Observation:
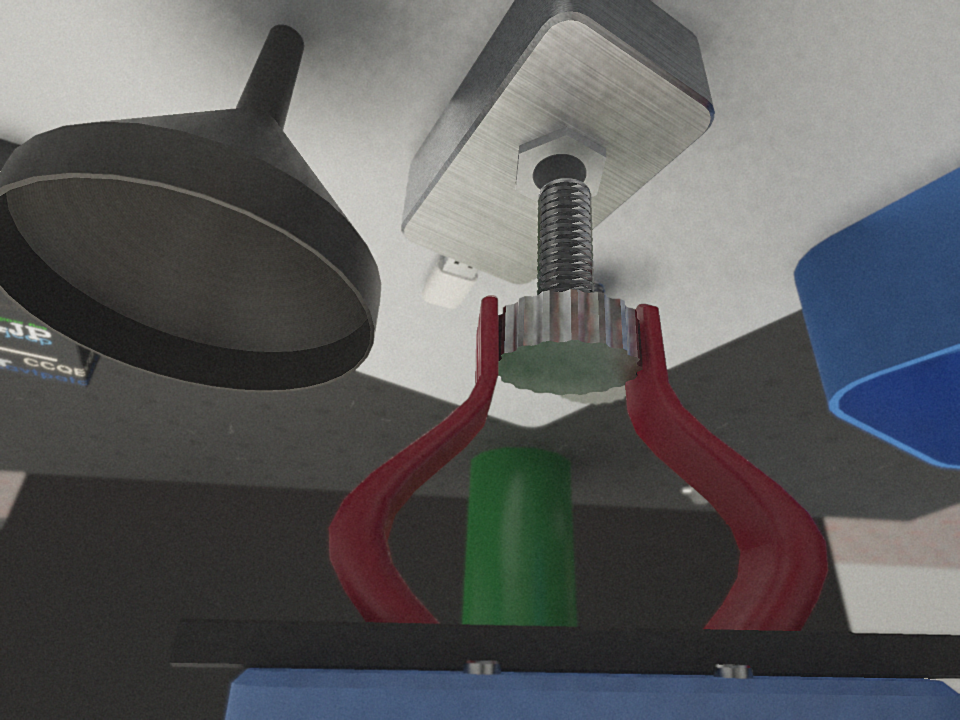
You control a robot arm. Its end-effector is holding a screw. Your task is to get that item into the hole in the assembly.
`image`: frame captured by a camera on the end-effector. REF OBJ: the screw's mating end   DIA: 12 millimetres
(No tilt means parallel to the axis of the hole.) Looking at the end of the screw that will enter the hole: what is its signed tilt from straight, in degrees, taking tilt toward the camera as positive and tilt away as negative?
7°

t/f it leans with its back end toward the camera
false

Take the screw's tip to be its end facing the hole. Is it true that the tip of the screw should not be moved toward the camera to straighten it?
Yes

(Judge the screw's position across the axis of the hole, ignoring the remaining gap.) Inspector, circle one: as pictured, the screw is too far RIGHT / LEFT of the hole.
Right

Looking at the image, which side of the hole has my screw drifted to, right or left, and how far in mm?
Right, 1.0 mm

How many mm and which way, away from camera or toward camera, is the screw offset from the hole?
4.4 mm toward the camera.

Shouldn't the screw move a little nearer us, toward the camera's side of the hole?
No
